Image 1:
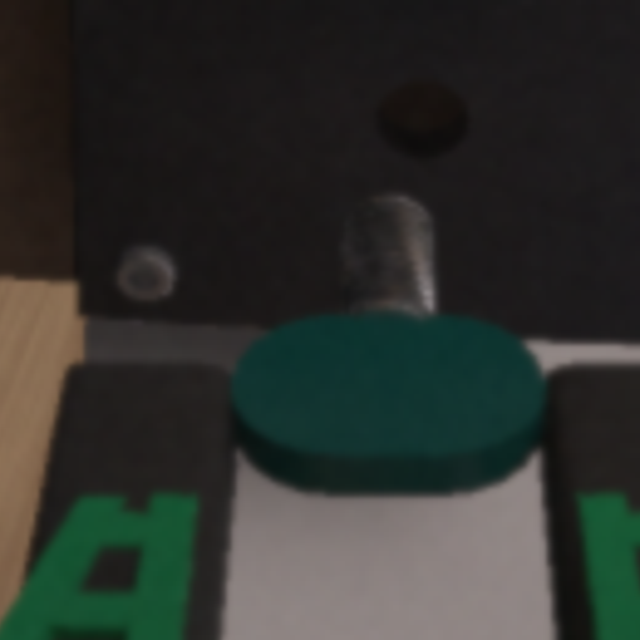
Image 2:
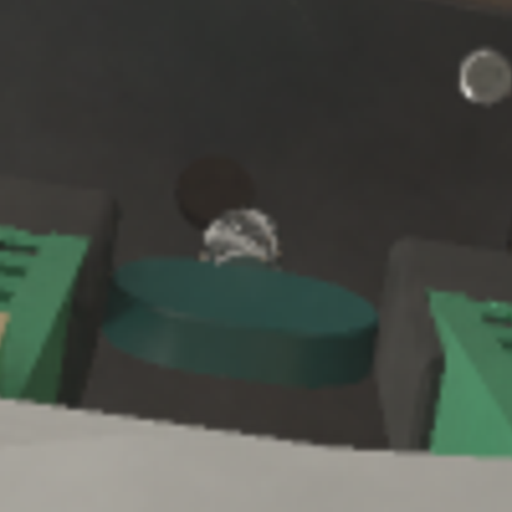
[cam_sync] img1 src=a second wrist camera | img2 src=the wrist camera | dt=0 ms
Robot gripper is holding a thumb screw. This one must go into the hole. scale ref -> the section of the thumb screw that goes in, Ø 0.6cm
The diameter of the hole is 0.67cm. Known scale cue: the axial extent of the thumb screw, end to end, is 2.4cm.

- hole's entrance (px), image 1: [422, 120]
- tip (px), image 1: [388, 229]
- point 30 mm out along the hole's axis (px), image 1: [429, 388]
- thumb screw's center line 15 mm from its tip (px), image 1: [388, 372]
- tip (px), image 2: [242, 244]
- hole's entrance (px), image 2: [215, 194]
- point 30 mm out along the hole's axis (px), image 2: [206, 305]
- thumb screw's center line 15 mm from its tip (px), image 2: [241, 305]
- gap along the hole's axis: 14 mm
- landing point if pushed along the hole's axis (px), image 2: [243, 199]
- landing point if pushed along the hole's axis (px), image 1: [388, 119]

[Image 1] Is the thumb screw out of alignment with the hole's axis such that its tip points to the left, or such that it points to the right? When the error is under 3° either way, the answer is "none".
none
